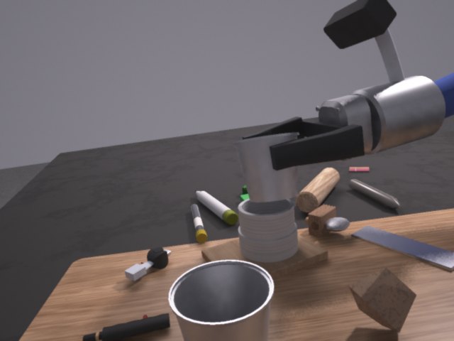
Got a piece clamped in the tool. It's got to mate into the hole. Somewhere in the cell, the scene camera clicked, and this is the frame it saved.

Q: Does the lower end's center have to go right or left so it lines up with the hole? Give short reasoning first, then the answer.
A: Lower end at [273, 197], hole at [265, 204]
Gap along the axis ≈ 9.2 mm
Pushed straight in, it lands at [274, 206]
Its miss has a component of 8.3 px right
Scale that way ≈ 1.06 px/mm
Offset = 8.3 / 1.06 = 7.8 mm
So: Left

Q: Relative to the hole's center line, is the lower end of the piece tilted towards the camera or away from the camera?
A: Towards

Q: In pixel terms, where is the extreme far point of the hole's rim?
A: [265, 196]

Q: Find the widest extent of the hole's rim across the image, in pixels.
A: 48 px

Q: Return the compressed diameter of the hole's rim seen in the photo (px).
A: 18 px

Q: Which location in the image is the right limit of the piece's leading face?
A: [297, 194]

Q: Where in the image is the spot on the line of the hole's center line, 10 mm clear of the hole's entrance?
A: [264, 195]

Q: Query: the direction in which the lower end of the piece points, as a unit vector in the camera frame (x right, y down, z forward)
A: [0.14, 0.99, 0.04]

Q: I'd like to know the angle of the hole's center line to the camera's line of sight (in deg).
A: 69 deg

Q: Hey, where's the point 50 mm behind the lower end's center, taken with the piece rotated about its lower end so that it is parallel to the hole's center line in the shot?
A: [270, 145]

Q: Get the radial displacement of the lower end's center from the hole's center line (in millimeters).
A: 10.3 mm
